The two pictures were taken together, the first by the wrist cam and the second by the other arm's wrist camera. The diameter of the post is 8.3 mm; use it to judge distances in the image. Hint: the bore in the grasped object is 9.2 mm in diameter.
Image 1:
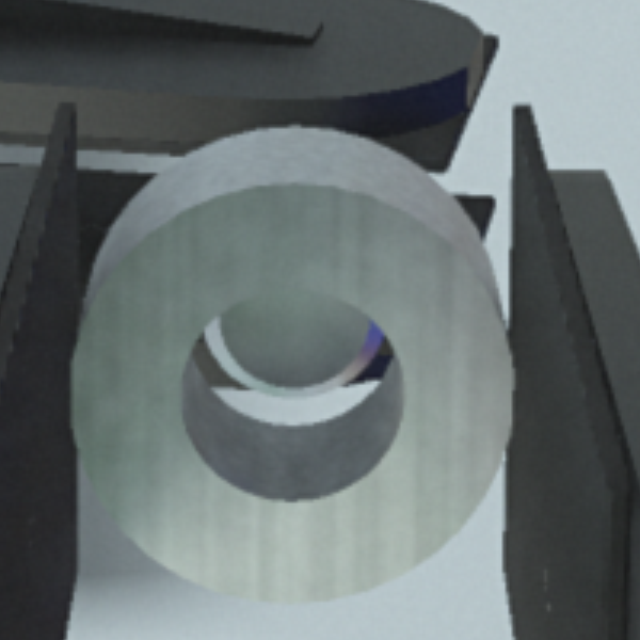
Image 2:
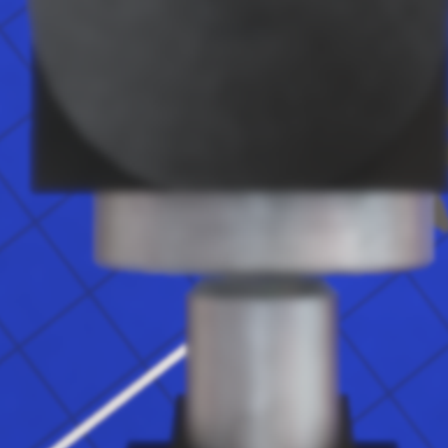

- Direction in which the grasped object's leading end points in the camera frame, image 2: [0.00, 1.00, -0.04]
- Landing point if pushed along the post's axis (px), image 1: [293, 318]
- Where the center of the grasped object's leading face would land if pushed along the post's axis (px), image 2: [263, 279]
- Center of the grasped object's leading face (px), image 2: [263, 264]
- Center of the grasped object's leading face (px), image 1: [293, 325]
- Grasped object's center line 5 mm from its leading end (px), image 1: [292, 371]
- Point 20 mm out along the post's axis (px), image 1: [292, 527]
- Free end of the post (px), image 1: [294, 317]
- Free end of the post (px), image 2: [262, 279]

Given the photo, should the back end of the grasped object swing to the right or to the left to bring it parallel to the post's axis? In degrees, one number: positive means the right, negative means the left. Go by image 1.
0
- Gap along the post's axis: 0.8 mm

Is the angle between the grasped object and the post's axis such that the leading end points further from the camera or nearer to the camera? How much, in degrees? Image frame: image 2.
0°

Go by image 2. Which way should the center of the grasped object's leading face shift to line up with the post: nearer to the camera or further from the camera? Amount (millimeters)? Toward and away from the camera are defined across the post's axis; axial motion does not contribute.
0.0 mm
